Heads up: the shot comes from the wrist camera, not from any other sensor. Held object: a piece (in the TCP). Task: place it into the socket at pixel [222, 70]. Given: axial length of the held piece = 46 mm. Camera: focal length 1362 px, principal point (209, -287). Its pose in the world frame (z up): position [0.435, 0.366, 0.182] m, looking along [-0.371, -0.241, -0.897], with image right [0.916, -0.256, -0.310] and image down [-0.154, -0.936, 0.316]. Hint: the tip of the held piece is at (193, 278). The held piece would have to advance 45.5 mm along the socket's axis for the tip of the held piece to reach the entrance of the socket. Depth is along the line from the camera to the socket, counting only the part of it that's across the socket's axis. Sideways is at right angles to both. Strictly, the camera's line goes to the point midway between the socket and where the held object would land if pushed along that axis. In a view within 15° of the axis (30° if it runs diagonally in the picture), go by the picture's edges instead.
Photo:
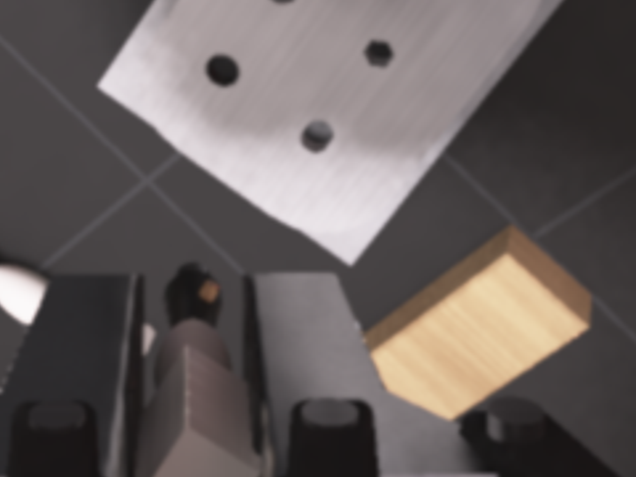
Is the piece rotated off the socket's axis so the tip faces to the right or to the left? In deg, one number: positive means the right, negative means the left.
-8.4
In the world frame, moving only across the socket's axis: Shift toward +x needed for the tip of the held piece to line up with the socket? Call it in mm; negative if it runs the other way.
-6.5
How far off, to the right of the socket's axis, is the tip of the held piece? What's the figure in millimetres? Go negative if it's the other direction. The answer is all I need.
8.3
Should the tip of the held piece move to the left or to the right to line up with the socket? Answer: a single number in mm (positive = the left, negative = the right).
8.3
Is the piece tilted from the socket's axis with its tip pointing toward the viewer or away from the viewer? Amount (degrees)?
18.0° away
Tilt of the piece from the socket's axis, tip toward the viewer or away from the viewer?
Away
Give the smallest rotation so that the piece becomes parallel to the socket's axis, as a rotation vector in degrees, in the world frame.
[9, -17, 1]
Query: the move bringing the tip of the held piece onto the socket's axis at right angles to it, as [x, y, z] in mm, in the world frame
[-6.5, 5.2, 0.1]
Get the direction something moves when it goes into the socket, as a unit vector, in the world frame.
[-0.09, -0.09, -0.99]
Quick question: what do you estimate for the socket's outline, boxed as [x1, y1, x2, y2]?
[206, 55, 238, 85]
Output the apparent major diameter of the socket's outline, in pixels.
32
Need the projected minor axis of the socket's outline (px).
28
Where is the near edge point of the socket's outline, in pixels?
(228, 57)
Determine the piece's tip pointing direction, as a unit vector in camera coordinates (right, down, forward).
[-0.01, 0.01, 1.00]
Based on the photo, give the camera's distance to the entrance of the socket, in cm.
21.5 cm
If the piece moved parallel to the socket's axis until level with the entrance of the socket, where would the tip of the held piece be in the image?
(270, 97)
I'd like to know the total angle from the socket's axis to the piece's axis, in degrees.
19.8
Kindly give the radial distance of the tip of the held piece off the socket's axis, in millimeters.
8.3
